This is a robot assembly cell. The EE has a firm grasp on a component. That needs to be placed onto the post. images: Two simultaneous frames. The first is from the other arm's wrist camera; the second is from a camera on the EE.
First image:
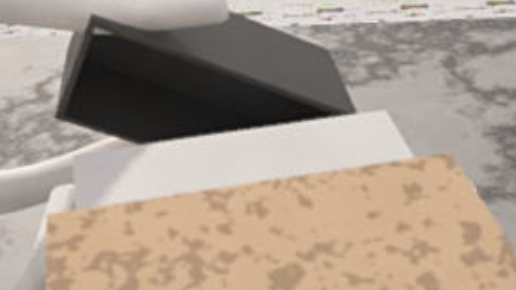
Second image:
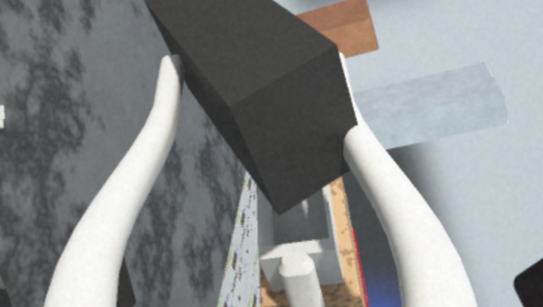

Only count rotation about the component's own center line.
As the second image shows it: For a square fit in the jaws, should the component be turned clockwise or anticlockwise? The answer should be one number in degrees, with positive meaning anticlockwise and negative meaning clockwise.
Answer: -26
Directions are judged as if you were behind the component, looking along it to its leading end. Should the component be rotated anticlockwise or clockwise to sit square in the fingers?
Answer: Clockwise
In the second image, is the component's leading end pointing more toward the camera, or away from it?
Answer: Away
